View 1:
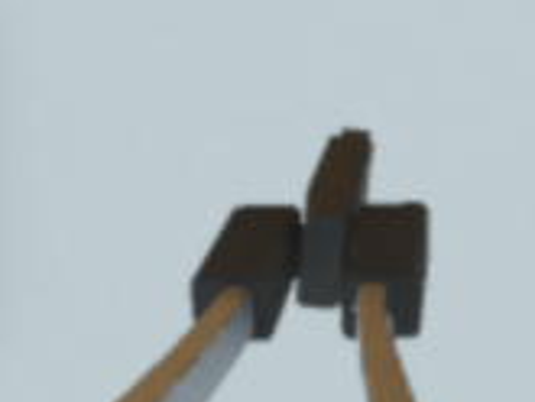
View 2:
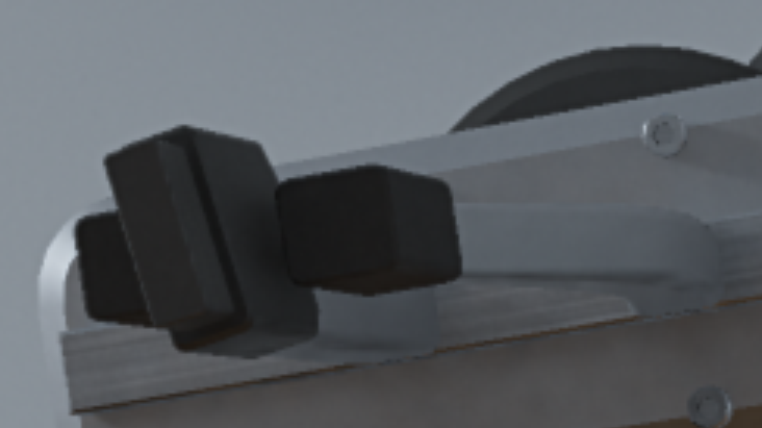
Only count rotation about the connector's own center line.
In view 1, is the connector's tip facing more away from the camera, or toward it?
away
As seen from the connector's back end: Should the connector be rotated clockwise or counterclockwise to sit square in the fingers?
counterclockwise
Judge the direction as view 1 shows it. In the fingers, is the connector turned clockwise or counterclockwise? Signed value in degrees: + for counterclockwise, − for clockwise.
-8.9
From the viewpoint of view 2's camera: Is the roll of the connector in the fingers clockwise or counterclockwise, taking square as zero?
counterclockwise
